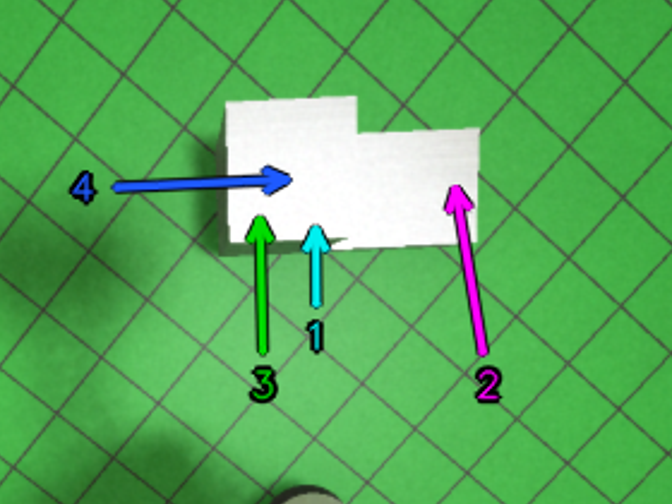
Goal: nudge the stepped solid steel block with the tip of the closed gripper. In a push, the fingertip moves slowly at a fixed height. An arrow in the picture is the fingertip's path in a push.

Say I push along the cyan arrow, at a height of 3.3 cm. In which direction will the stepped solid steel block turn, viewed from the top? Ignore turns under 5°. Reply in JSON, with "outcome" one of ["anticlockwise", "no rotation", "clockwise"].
{"outcome": "no rotation"}

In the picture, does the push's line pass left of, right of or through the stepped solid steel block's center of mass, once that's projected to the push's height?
Through it

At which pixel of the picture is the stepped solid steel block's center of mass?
(312, 190)

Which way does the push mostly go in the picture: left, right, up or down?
up

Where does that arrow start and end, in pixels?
From (316, 304) to (315, 229)
